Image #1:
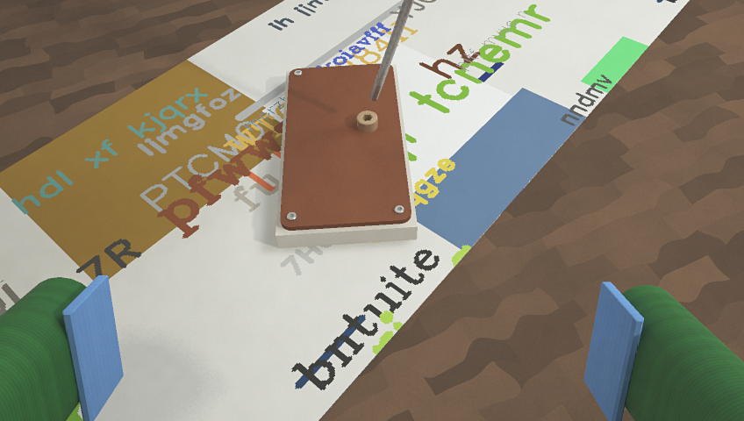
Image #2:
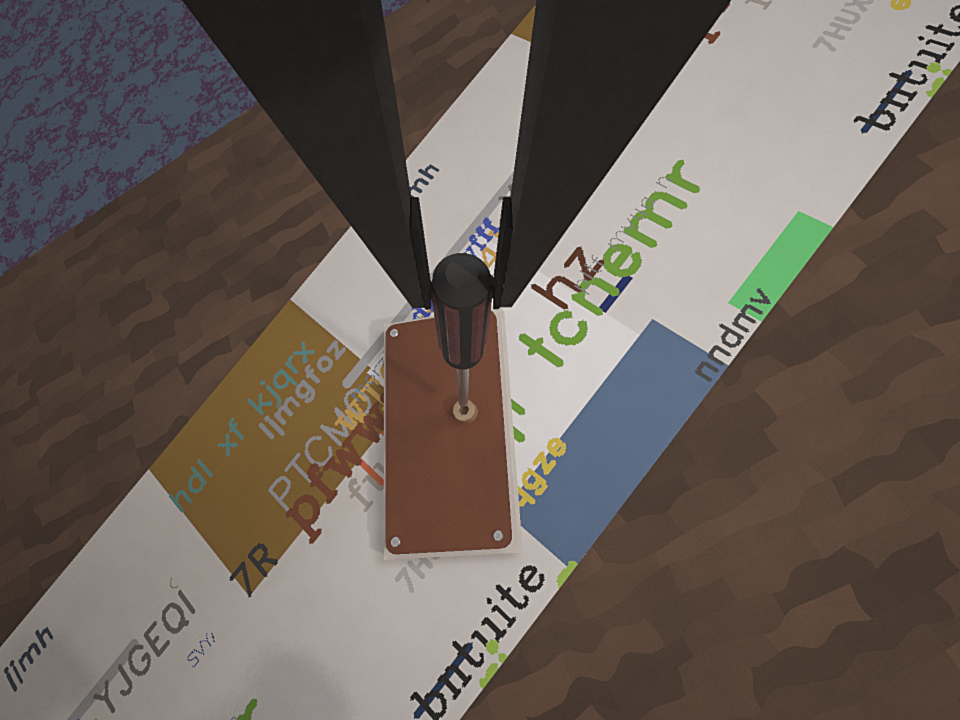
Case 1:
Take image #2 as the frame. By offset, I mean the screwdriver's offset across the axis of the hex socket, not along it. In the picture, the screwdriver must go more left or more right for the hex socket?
More left
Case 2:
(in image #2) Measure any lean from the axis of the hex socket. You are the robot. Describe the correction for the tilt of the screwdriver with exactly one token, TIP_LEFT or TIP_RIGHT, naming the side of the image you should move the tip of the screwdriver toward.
TIP_RIGHT
